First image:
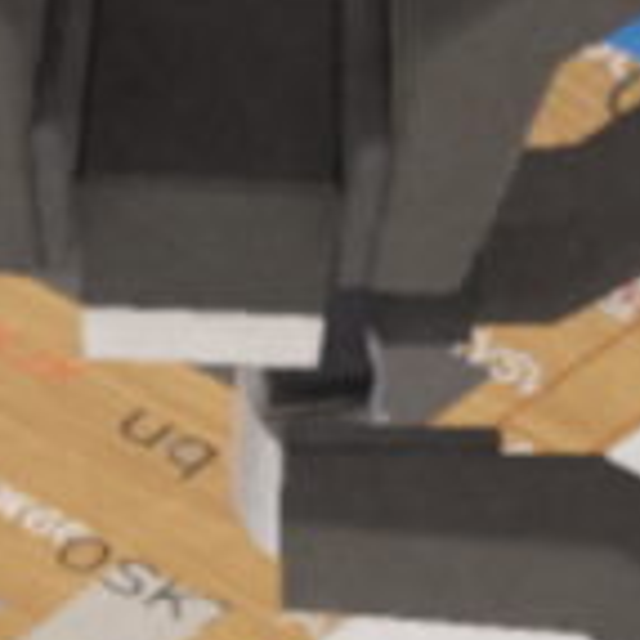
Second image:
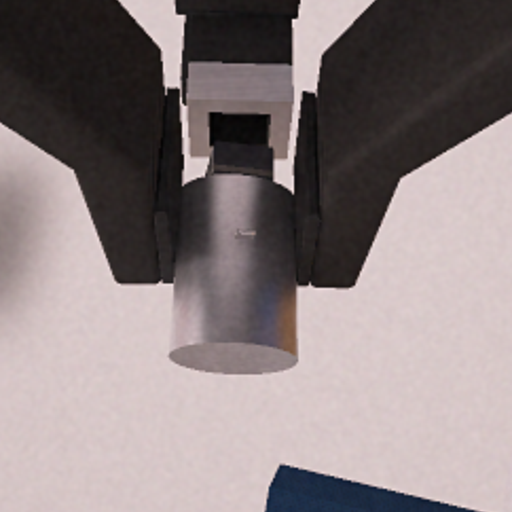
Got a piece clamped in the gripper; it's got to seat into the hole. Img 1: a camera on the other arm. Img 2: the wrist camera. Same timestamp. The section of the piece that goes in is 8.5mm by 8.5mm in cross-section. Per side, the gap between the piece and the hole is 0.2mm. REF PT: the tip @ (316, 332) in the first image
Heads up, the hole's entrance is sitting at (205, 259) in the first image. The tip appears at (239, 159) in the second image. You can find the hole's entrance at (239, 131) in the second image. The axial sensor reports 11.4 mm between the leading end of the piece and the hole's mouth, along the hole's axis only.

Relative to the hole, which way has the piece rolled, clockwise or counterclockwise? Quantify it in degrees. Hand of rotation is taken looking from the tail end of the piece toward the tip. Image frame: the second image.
clockwise, 10°
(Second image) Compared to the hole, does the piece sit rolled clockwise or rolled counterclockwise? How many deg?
clockwise, 10°
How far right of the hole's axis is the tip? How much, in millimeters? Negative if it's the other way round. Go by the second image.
0.1
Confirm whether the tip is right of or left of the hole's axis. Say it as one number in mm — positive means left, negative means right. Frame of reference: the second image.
-0.1
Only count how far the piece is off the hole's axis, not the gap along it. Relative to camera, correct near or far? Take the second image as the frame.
Far
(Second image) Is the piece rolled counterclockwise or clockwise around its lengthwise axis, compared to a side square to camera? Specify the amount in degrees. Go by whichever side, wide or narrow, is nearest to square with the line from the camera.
clockwise, 10°
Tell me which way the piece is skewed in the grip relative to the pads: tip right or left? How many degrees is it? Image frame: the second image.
0°
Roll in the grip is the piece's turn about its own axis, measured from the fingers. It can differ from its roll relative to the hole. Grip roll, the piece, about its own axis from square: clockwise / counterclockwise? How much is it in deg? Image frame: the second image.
clockwise, 10°
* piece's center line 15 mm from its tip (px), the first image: (303, 411)
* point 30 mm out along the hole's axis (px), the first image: (197, 425)
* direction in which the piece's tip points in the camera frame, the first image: [0.08, -0.60, -0.79]
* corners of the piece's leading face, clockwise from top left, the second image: (215, 140), (272, 147), (260, 176), (207, 170)
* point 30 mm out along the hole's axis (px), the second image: (234, 304)
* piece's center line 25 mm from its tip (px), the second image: (234, 323)
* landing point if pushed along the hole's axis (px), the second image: (240, 96)
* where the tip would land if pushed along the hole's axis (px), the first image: (328, 264)
